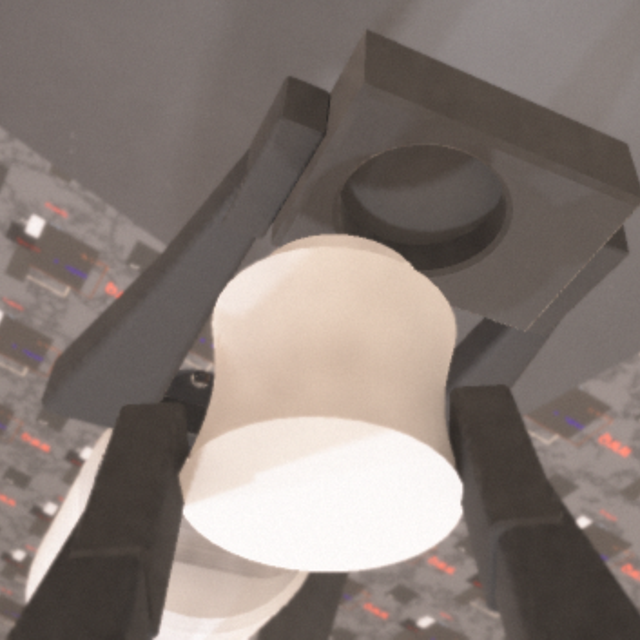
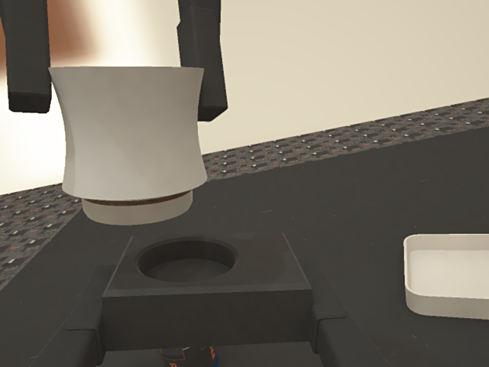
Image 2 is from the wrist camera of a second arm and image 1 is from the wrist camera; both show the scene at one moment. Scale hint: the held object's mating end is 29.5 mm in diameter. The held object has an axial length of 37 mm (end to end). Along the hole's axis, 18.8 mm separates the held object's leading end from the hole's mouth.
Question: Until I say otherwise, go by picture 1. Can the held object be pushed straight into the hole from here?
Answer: Not yet. Shift the held object 14.3 mm right and 1.0 mm towards the camera. Then push it straight in.
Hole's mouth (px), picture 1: (422, 215)
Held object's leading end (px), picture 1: (338, 296)
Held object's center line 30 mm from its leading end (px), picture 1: (325, 454)
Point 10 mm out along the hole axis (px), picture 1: (424, 254)
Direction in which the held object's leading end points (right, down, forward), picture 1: [-0.01, -0.66, 0.75]
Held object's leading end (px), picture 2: (140, 207)
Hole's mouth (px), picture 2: (187, 256)
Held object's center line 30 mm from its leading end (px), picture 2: (131, 97)
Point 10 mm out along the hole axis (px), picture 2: (186, 226)
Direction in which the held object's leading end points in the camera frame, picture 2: [0.00, 0.97, 0.26]
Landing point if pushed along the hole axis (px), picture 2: (143, 268)
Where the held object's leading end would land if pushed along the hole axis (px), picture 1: (342, 218)
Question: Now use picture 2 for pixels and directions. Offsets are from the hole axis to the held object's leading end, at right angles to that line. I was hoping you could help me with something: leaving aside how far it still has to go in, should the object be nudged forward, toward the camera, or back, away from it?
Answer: back
